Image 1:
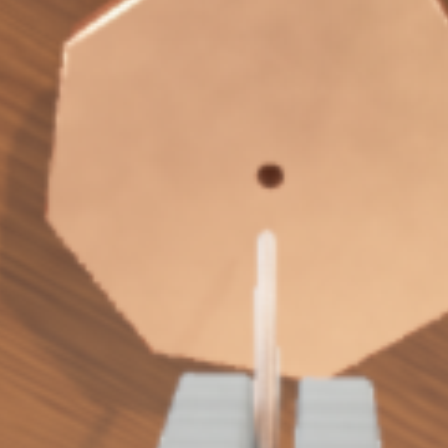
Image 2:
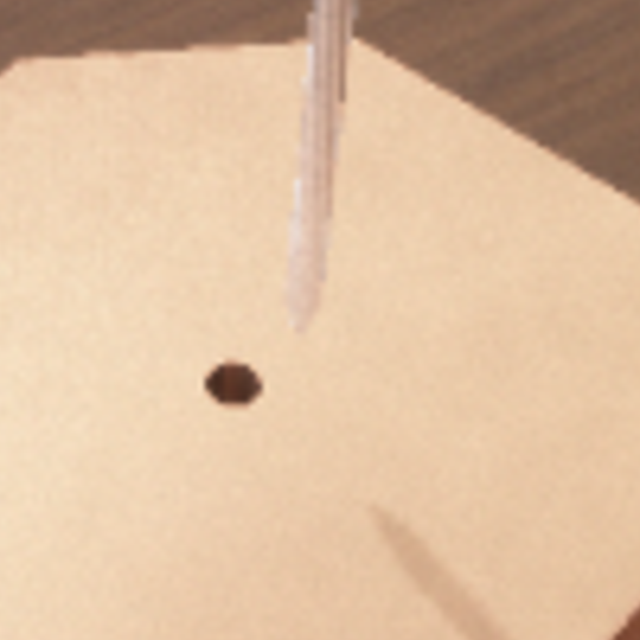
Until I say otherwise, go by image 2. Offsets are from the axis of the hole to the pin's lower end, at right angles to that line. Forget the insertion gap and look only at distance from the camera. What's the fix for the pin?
Move it away from the camera.
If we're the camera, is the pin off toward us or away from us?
toward us
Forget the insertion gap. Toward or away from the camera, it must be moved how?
Away from the camera
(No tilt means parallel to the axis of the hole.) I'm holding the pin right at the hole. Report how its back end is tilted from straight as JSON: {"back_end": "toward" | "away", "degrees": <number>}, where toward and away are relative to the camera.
{"back_end": "away", "degrees": 2}
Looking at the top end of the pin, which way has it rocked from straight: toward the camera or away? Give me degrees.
Away from the camera, 2°
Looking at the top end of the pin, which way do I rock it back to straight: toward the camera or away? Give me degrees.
Toward the camera, 2°
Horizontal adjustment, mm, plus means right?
-3.8 mm
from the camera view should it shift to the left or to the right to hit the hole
to the left
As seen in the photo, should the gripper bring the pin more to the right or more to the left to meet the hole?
It should bring it more to the left.
